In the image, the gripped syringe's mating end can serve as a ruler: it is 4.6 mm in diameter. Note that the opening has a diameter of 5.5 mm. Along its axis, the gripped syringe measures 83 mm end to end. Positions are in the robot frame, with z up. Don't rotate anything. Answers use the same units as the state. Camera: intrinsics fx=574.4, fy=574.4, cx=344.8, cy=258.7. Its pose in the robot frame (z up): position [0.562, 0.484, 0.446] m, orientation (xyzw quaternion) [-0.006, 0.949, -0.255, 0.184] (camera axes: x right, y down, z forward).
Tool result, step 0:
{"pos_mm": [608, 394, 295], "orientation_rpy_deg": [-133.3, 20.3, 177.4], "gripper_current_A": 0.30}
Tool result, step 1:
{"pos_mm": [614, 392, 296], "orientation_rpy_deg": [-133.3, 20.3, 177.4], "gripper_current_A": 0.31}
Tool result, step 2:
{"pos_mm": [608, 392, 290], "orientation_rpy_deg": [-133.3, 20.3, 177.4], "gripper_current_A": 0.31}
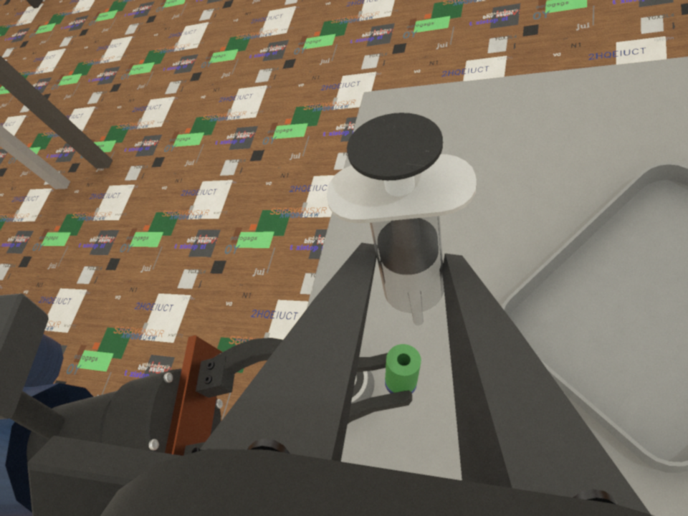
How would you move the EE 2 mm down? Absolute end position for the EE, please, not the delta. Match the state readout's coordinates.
[608, 392, 288]
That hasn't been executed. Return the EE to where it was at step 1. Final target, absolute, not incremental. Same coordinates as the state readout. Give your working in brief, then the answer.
Now at [608, 392, 290]
Move by [6, 0, 6]
x: 608 + 6 = 614
y: 392 + 0 = 392
z: 290 + 6 = 296
Final answer: [614, 392, 296]
